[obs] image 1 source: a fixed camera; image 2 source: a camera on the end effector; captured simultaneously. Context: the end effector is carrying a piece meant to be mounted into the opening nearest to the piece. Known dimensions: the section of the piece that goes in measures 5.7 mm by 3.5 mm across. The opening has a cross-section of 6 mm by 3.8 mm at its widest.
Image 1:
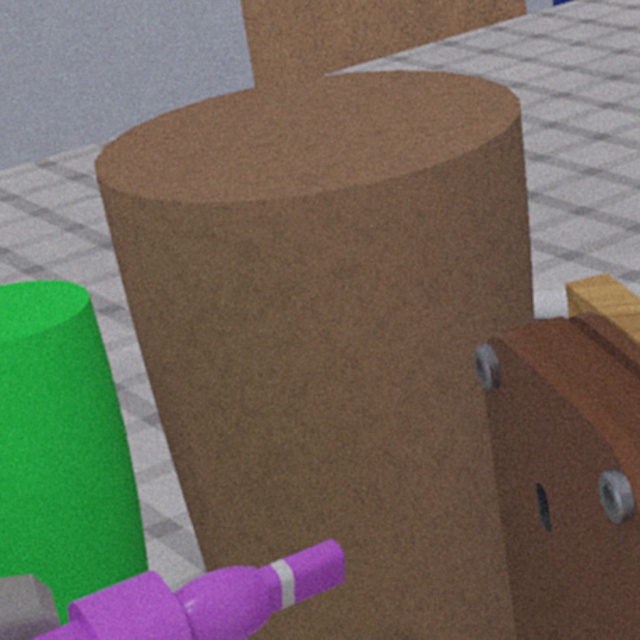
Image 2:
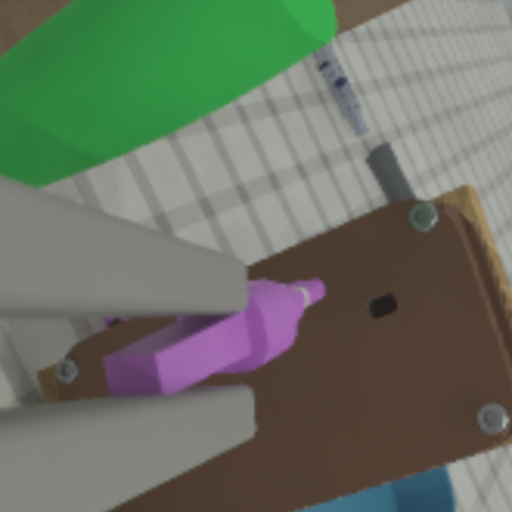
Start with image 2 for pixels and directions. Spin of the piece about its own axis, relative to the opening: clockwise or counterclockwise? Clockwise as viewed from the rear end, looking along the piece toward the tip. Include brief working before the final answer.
Across its tip, its midline runs from (307, 279) to (311, 299)
Matched to the opening, that would run from (305, 280) to (313, 298)
So it's rolled about 16° clockwise
=> Clockwise

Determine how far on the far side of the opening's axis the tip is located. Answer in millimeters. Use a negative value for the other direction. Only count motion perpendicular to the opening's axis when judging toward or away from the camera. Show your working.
Image 2: tip at (309, 289), opening at (382, 306)
Image 1: tip at (337, 560), opening at (543, 507)
Let g be the gap along the axis, d the offset away from image 2's camera, and s the offset downward in image 2
s ≈ -2.6 mm
In image 2 it looks 12.5 mm out along the axis: 0.41 g + 0.91 d + 0.02 s = 12.5
In image 1 it looks 25.5 mm out along the axis: 0.96 g + 0.22 d - 0.18 s = 25.5
Solving: g = 25.6 mm, d = 2.3 mm
=> 2.3

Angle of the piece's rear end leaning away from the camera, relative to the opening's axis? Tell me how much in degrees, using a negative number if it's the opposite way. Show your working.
Tip at (309, 289)
50 mm back along its center line: (151, 368)
If it were straight, that would be at (118, 281)
The difference has a component of 28.6 px towards the camera
At about 6.48 px/mm, that's 28.6 / 6.48 = 4.4 mm
Its rear end leans asin(4.4 / 50) = 5° that way, so its tip points away from the camera
=> -5

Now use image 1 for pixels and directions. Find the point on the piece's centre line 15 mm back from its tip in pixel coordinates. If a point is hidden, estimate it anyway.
(225, 607)

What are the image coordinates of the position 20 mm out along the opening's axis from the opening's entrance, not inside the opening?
(388, 551)

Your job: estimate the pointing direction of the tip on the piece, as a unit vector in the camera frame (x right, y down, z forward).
[0.83, -0.29, 0.48]

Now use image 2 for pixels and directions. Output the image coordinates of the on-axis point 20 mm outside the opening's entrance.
(335, 305)

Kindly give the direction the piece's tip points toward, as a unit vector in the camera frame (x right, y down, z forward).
[0.34, -0.22, 0.92]

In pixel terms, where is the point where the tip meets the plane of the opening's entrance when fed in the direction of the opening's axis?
(372, 292)

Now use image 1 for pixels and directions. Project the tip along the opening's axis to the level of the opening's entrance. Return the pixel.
(534, 504)

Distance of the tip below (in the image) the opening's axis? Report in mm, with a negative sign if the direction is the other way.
-0.6
